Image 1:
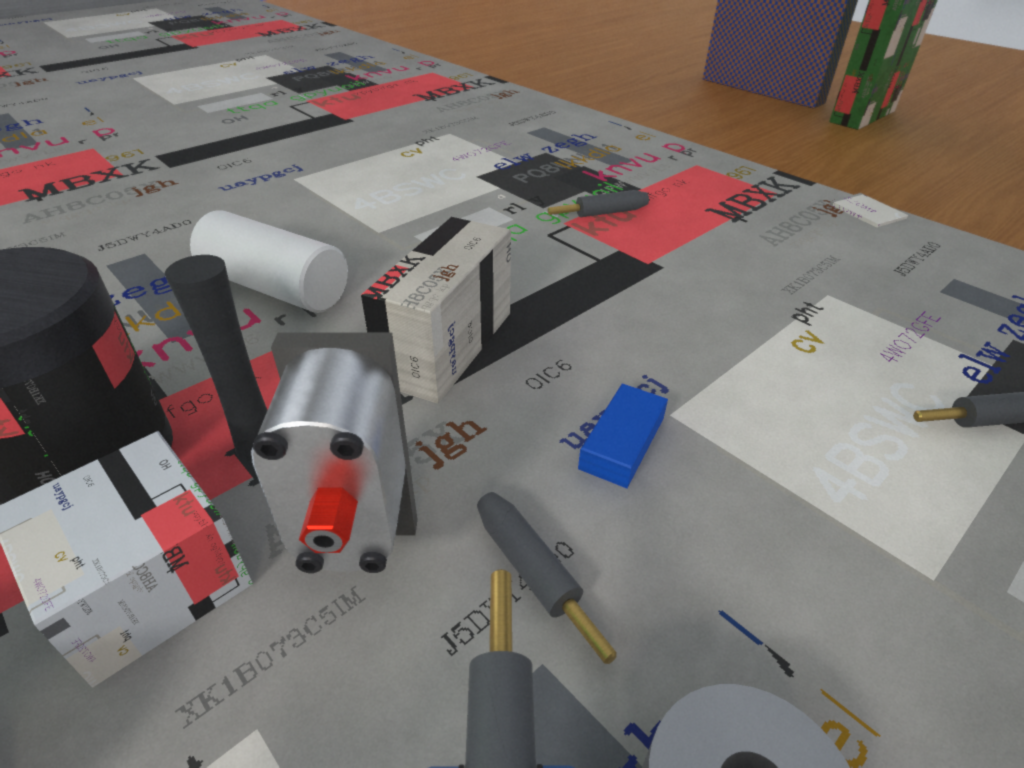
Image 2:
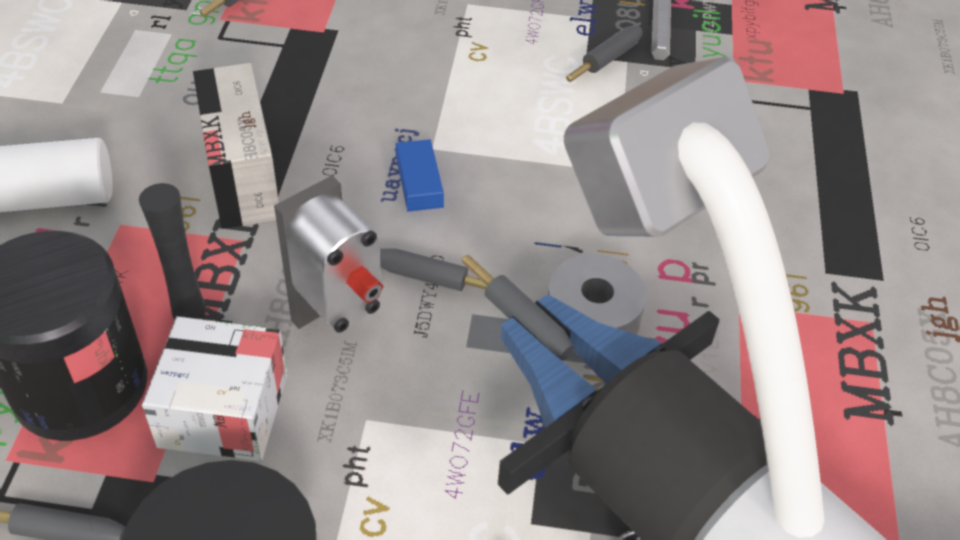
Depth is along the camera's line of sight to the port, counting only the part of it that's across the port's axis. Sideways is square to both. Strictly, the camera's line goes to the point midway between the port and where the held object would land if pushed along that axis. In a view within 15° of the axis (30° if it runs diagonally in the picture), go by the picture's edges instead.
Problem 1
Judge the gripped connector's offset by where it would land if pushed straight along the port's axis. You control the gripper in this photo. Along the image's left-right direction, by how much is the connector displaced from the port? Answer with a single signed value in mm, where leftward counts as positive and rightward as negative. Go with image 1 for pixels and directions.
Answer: -35.4 mm
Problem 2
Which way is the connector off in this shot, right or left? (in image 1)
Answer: It's off to the right.
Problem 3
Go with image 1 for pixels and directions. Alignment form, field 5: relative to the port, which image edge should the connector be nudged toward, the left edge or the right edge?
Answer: Left edge
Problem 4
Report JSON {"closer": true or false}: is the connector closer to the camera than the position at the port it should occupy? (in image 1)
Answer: {"closer": true}
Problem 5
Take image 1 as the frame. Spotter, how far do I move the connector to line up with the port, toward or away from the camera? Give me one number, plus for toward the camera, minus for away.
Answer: -8.8 mm
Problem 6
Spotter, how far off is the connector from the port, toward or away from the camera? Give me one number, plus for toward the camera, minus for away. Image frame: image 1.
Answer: +8.8 mm
